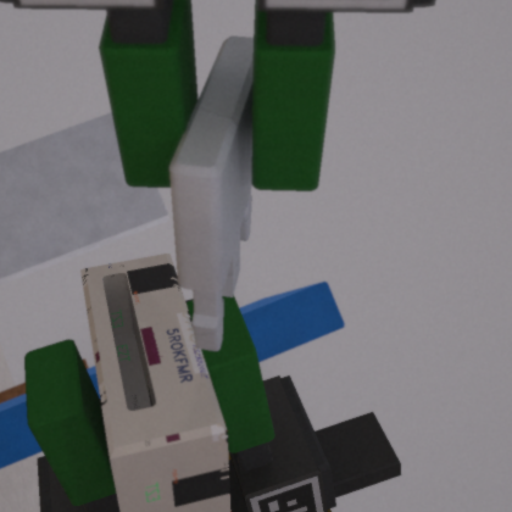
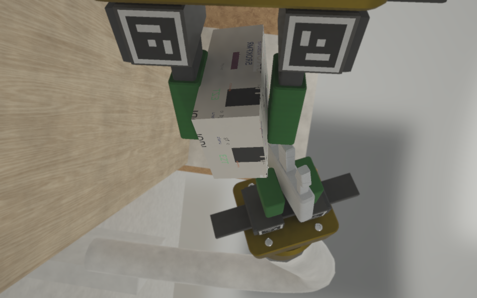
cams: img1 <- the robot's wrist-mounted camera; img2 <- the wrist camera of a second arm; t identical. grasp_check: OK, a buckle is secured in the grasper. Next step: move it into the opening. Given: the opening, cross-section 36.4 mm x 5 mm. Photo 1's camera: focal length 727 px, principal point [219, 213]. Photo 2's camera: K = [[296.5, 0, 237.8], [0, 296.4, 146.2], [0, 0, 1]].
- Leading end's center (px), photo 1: [225, 284]
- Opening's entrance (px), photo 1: [126, 334]
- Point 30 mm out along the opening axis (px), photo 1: [107, 204]
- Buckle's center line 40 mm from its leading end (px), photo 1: [222, 101]
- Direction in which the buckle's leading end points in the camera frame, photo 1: [0.02, 0.76, 0.65]
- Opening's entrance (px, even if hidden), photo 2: [237, 132]
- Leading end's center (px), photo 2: [286, 143]
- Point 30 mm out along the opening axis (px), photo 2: [246, 173]
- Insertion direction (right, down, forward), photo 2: [-0.15, -0.63, -0.76]
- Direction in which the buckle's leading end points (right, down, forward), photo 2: [-0.15, -0.56, -0.81]
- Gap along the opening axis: 6.9 mm
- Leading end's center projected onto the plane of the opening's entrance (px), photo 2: [285, 132]
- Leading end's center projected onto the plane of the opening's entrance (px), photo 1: [226, 310]
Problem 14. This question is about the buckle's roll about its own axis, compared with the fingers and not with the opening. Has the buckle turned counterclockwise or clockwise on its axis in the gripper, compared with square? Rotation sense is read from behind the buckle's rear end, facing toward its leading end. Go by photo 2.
Clockwise
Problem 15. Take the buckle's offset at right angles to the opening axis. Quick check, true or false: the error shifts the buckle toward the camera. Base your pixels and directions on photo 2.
True
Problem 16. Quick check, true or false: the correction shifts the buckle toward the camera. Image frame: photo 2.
False
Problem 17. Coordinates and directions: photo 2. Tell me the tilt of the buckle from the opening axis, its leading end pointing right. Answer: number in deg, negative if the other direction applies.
0
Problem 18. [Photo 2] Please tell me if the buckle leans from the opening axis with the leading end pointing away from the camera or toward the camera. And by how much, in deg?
Toward, 5 deg
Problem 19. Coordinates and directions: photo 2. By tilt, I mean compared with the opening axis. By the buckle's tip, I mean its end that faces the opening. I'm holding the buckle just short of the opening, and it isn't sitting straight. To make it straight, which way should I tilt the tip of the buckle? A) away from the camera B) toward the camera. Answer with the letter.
A
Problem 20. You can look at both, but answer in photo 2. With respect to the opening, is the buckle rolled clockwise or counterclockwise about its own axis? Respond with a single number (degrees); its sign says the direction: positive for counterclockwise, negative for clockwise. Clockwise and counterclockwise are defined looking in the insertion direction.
-26
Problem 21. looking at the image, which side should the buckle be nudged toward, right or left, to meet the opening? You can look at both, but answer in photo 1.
left
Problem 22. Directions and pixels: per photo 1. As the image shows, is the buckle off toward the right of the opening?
Yes
